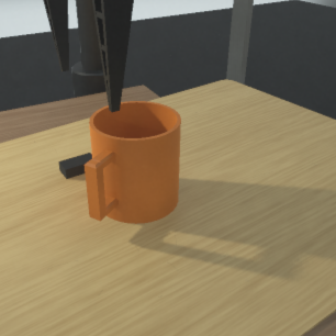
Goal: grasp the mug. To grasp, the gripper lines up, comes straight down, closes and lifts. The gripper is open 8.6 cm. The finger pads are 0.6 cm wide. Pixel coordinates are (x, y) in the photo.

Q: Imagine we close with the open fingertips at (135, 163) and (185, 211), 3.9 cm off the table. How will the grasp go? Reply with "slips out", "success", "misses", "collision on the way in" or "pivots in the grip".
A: success
